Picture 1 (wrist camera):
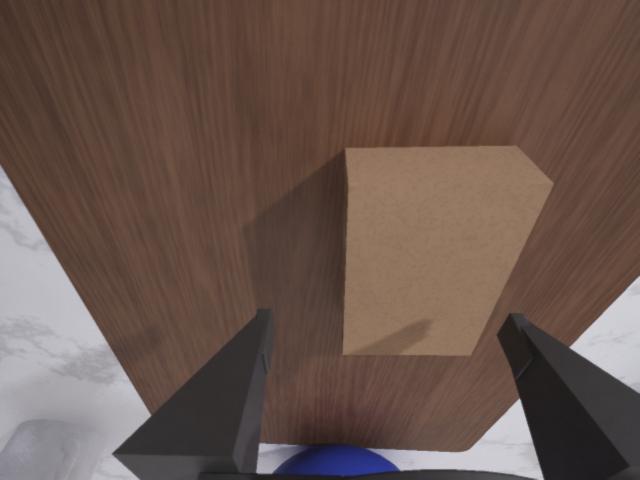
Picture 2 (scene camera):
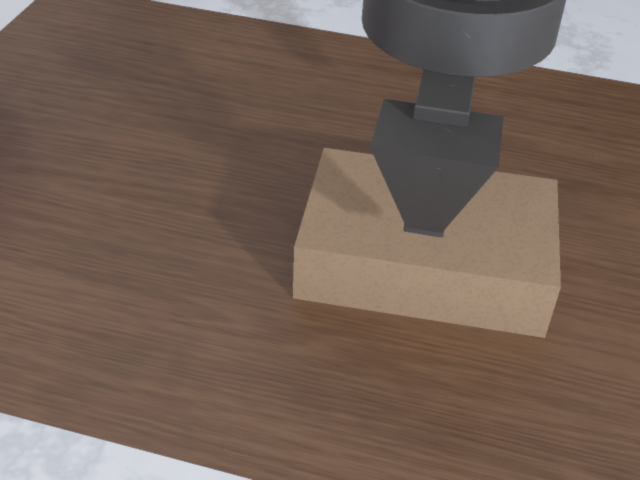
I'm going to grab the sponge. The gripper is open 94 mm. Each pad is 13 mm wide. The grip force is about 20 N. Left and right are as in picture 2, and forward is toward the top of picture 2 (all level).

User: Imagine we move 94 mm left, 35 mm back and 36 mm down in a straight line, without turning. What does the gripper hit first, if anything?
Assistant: The sponge
